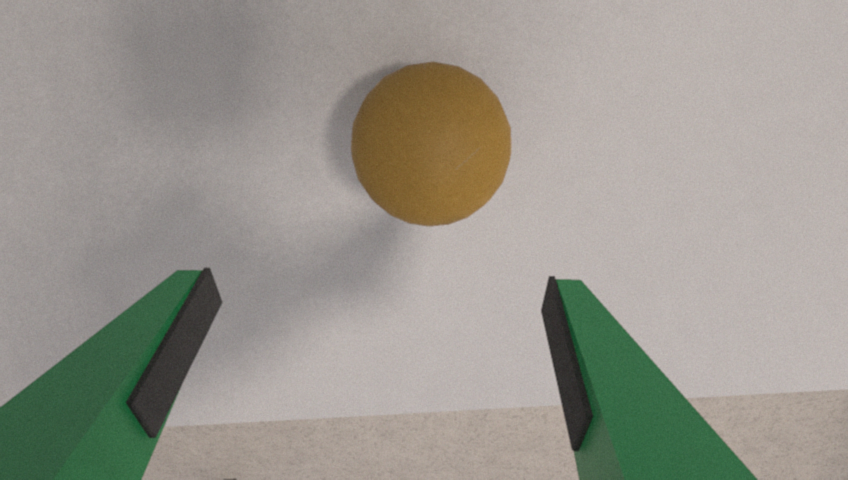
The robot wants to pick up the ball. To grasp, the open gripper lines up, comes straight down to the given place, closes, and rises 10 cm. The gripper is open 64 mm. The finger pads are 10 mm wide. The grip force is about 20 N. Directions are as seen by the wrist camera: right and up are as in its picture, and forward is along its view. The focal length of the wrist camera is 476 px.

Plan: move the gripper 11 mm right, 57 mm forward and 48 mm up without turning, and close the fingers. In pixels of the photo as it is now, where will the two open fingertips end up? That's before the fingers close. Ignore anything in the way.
[330, 115] and [533, 119]

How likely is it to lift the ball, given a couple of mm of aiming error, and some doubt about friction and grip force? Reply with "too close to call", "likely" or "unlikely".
likely

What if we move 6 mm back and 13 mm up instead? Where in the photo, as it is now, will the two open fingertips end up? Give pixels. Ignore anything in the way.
[202, 215] and [553, 223]

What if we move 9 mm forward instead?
[235, 280] and [533, 288]

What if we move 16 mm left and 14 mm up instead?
[133, 215] and [459, 222]

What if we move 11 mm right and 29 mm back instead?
[203, 305] and [682, 317]
